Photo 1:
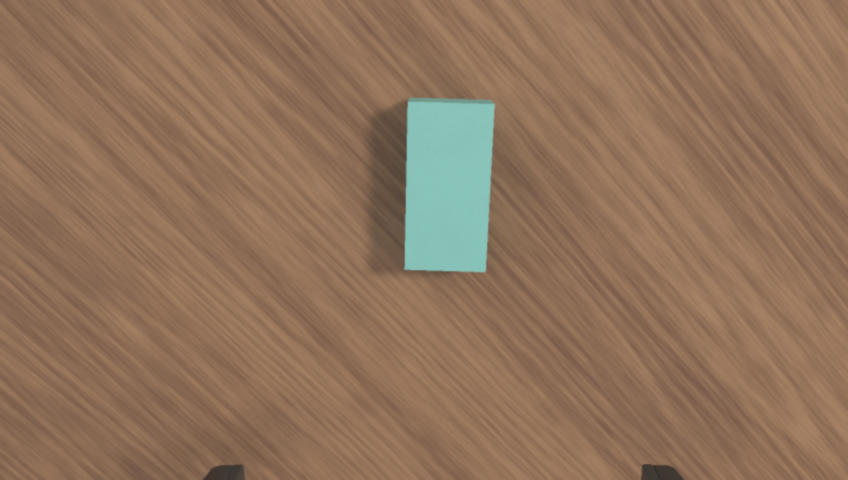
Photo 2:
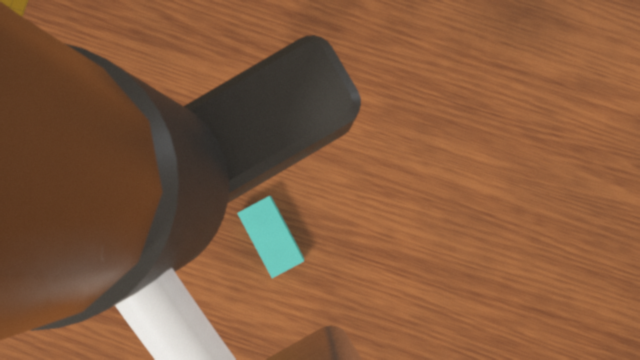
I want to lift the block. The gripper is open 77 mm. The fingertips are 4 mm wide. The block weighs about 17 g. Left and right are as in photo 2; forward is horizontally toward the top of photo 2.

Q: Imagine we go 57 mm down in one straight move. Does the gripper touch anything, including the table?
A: No.
